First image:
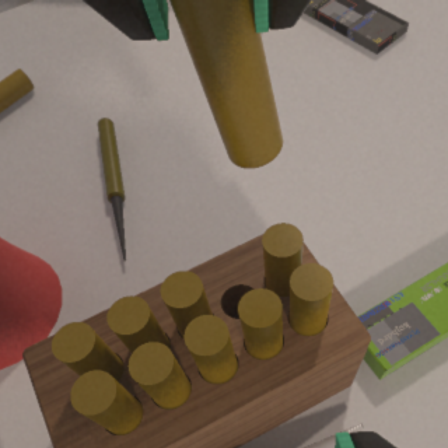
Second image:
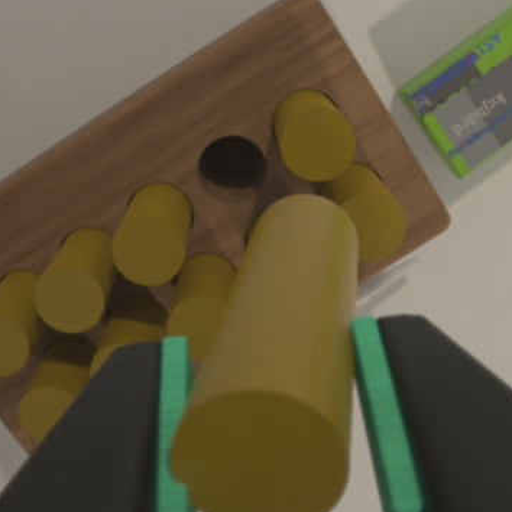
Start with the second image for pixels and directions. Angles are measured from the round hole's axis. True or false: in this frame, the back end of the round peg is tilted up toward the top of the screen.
False
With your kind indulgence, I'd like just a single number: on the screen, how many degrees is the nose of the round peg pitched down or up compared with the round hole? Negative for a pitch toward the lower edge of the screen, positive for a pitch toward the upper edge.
+3.2°
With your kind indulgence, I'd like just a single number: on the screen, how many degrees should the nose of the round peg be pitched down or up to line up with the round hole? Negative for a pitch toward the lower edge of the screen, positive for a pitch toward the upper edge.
-3.2°
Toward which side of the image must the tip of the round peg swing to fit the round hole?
Left
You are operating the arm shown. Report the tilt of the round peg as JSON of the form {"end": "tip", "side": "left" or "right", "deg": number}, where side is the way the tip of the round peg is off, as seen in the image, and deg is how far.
{"end": "tip", "side": "right", "deg": 8.7}
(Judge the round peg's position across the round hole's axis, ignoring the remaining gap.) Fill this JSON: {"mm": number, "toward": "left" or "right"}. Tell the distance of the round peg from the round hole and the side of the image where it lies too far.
{"mm": 8, "toward": "right"}
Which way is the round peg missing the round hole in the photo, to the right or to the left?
It's missing it to the right.
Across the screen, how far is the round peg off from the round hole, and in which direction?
8 mm to the right
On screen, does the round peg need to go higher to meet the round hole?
No
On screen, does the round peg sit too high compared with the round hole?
Yes
